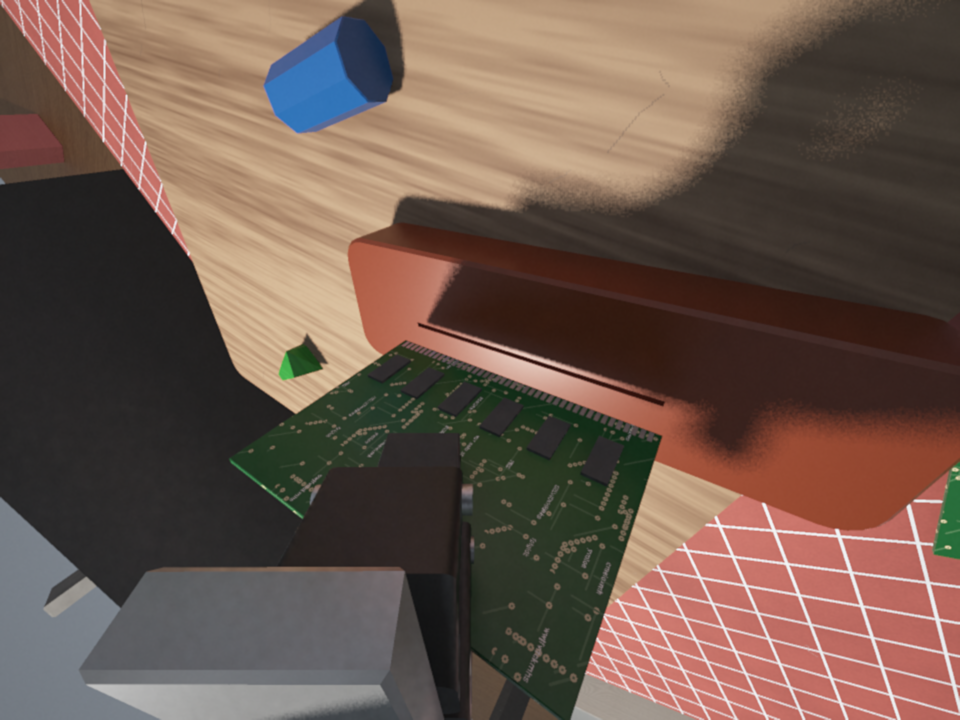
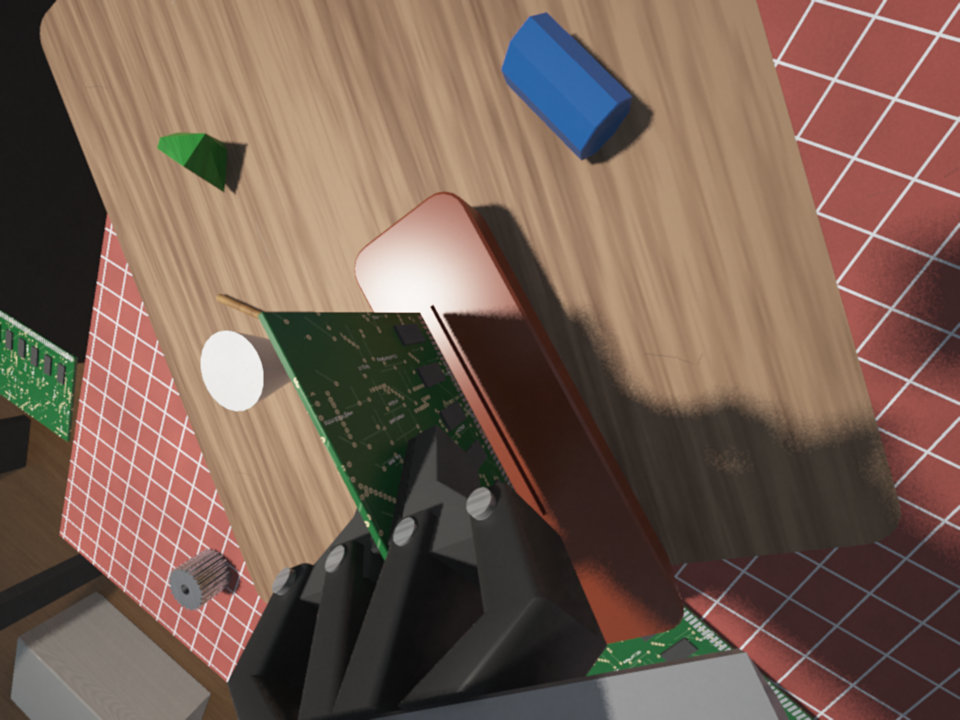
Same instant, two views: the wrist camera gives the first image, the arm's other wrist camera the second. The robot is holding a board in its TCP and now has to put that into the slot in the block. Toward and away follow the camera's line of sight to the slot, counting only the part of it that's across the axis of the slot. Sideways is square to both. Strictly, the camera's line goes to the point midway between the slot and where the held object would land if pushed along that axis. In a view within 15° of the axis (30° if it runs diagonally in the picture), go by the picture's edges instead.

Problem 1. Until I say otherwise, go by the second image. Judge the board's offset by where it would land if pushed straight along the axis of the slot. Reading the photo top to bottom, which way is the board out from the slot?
Toward the bottom
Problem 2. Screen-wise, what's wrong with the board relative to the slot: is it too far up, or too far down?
It's too far down on the screen.
